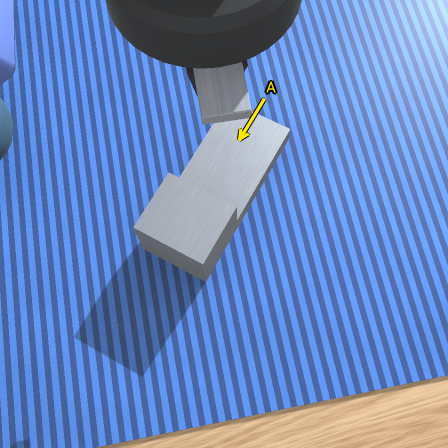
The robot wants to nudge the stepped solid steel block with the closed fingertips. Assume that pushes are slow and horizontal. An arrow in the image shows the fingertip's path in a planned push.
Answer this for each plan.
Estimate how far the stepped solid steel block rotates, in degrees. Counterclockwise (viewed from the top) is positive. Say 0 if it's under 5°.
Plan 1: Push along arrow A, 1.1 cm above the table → 0
